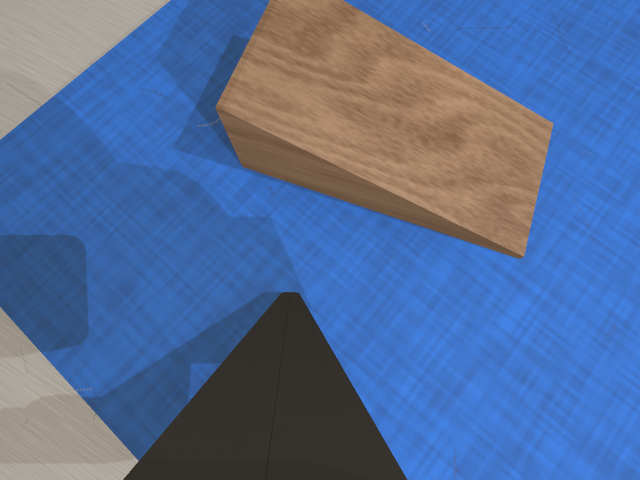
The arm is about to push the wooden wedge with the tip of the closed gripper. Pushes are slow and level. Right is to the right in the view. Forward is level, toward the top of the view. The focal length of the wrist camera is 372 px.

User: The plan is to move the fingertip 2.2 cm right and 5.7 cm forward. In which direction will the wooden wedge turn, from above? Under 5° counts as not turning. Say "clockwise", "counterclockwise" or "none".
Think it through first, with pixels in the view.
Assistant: The push goes from (291, 298) to (360, 127).
In the view, it goes mostly up.
The center of mass is at (363, 116). Projected to the push's height, it's at (362, 125).
The push's line passes through the center of mass.
Pushing up, through the center of mass, slides it with almost no turn.
Answer: none

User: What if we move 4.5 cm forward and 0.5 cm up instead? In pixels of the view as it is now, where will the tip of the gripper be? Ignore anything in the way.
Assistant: (292, 150)
